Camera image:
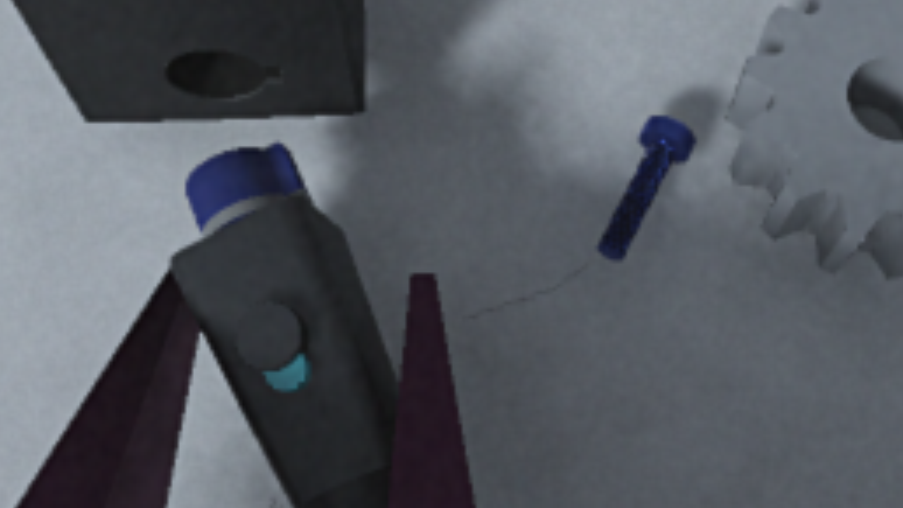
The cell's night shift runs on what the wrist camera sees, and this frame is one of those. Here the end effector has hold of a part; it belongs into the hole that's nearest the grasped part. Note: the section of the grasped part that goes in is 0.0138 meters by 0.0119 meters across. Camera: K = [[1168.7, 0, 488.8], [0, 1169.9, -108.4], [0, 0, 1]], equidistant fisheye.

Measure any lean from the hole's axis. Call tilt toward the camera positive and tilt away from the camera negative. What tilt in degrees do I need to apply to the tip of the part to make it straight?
+5.0°
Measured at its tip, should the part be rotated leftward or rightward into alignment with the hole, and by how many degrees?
Rightward, 21.2°
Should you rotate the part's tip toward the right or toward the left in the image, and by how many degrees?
Toward the right, 21.2°
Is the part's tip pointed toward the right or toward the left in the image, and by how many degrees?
Toward the left, 21.2°
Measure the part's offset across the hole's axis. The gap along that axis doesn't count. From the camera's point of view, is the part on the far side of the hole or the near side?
The far side
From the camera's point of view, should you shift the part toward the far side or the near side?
The near side
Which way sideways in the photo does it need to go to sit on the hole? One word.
left
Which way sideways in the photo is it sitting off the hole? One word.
right
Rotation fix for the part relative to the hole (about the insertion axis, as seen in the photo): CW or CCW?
CW
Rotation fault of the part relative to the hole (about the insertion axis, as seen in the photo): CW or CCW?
CCW
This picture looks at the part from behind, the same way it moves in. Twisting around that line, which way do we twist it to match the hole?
Clockwise.
